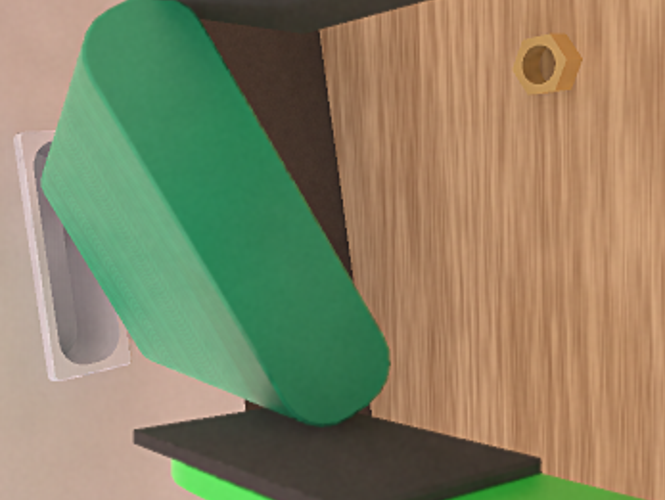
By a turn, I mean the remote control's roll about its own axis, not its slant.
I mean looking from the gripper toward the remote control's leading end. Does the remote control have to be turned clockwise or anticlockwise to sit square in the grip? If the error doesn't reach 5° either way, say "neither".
clockwise
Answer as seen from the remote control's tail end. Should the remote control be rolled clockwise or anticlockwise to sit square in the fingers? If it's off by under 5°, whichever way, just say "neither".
clockwise
